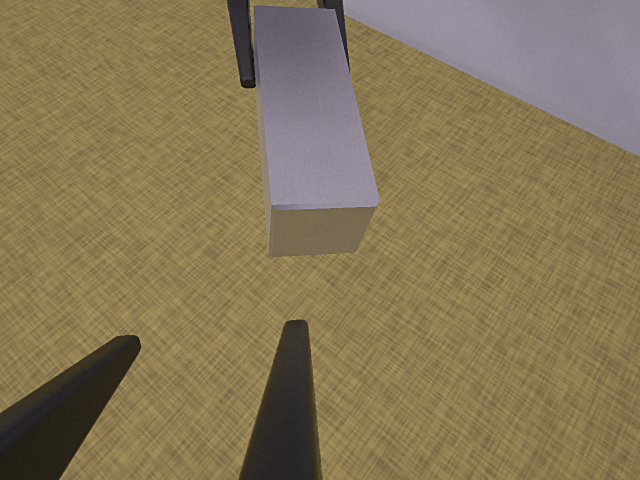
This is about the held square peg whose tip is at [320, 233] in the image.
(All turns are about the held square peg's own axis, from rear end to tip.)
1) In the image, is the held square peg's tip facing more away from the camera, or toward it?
Toward
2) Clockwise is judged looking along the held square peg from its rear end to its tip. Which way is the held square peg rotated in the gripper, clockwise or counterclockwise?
Counterclockwise
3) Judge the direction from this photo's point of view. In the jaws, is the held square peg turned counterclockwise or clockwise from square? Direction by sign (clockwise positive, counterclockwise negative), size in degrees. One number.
7.0
